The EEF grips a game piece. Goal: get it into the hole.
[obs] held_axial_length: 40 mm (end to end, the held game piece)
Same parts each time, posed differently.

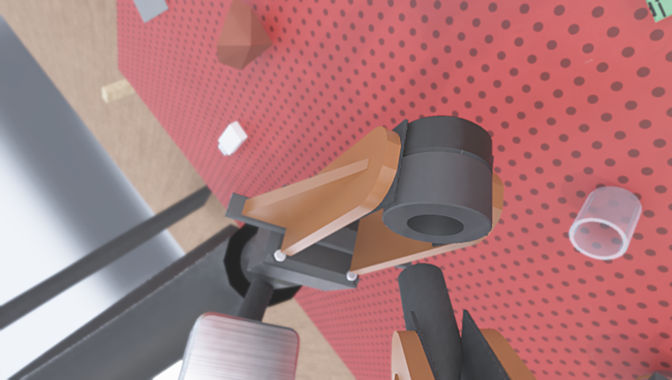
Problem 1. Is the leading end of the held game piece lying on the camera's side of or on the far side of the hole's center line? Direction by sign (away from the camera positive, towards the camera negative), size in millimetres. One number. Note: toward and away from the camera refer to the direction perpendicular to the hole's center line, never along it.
14.6

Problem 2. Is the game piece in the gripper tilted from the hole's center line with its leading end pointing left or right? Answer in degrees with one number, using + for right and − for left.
-14

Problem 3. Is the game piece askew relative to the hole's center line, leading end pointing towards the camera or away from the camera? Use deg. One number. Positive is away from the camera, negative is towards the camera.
22
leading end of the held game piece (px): [419, 275]
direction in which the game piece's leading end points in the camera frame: [-0.02, -0.66, 0.75]
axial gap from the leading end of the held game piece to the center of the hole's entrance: 8.8 mm

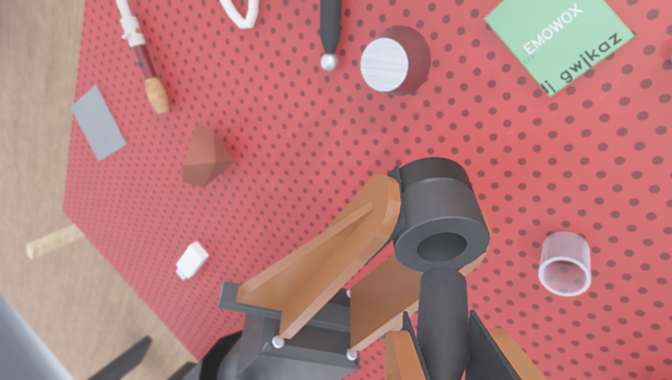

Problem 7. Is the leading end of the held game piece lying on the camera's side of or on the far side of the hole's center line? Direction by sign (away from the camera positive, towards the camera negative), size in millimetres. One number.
5.0

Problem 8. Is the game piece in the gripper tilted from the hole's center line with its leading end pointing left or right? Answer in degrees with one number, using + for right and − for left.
10

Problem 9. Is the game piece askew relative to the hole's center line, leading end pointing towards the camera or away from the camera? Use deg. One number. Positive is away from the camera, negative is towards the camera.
14
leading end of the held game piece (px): [443, 281]
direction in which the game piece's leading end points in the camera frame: [0.23, -0.58, 0.78]
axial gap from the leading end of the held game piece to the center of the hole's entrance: 7.2 mm

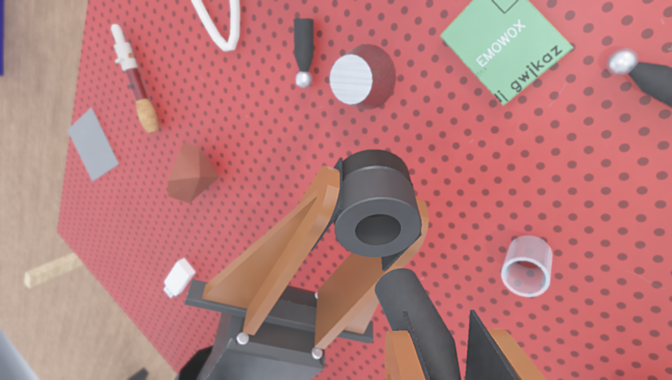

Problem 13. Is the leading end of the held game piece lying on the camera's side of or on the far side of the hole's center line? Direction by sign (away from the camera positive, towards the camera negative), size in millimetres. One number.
4.4

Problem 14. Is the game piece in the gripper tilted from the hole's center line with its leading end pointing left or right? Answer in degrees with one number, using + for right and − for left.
-15

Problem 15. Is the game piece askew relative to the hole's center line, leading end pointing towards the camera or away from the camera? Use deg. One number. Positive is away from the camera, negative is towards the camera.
3
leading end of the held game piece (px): [395, 283]
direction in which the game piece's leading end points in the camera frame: [-0.26, -0.56, 0.79]
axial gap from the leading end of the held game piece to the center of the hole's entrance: 15.7 mm

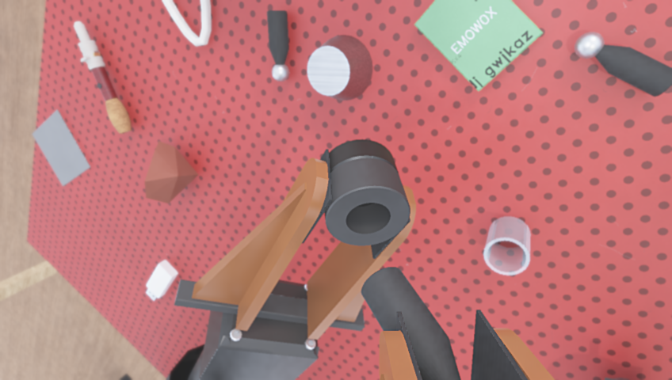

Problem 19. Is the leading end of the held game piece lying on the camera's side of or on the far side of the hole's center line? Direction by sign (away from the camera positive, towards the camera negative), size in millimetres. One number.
1.9

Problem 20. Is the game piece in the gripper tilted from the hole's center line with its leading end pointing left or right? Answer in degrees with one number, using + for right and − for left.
-19
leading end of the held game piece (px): [380, 281]
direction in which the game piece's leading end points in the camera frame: [-0.42, -0.62, 0.67]
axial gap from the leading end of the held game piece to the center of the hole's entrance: 20.6 mm

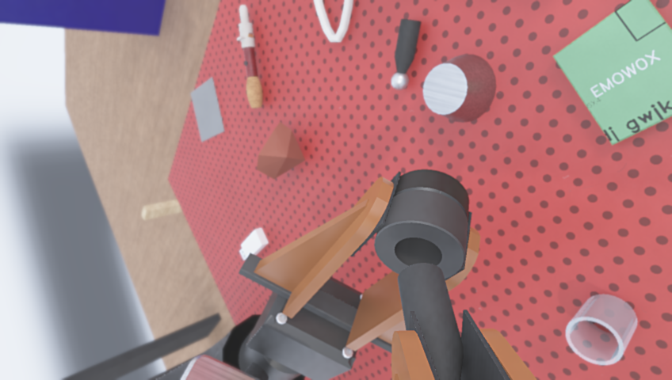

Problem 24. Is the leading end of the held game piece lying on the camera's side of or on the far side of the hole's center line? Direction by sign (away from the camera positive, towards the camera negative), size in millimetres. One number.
-1.1

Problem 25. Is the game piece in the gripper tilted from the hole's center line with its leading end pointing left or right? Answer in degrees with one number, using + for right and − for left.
-18

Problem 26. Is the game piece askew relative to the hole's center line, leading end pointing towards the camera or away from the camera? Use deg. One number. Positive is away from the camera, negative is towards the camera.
1
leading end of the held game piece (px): [419, 275]
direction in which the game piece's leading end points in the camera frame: [-0.02, -0.66, 0.75]
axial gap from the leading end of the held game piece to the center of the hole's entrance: 8.2 mm
